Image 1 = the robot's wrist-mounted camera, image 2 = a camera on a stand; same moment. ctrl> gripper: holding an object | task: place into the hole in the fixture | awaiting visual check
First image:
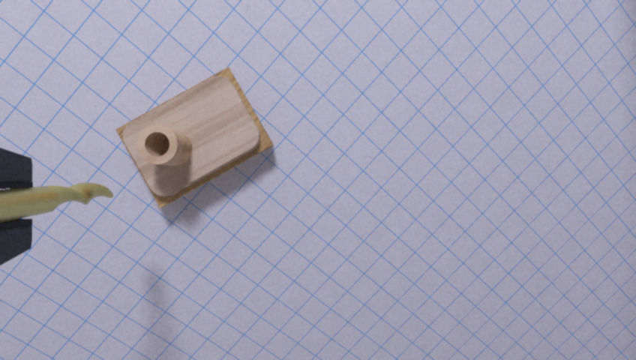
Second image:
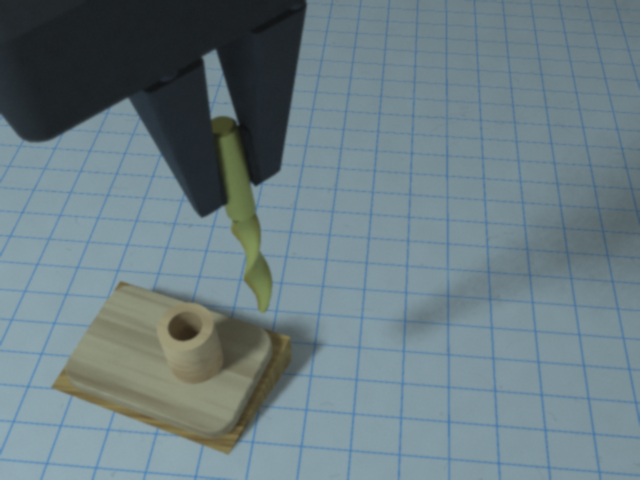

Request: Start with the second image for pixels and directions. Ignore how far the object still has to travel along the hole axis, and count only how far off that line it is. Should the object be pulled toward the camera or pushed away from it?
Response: pushed
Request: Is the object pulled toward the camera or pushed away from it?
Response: pulled
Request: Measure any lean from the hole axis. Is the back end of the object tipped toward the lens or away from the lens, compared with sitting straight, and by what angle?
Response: Away from the lens, 6°
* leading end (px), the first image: [104, 191]
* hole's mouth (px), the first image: [157, 144]
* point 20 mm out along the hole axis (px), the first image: [135, 139]
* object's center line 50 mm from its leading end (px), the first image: [21, 202]
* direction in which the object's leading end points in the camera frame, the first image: [-0.11, -0.04, 0.99]
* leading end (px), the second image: [263, 302]
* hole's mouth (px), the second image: [185, 326]
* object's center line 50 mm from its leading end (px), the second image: [235, 185]
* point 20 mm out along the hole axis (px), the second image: [172, 290]
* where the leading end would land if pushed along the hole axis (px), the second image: [268, 324]
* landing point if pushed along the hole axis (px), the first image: [120, 190]
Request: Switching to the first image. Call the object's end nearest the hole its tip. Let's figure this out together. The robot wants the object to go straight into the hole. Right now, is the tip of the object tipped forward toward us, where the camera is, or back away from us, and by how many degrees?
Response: Back away from us, 6 degrees.
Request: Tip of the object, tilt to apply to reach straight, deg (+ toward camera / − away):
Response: 6°
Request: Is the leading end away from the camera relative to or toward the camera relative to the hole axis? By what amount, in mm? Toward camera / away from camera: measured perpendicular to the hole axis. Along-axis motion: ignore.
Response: away, 15.3 mm
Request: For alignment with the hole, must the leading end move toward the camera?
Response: yes
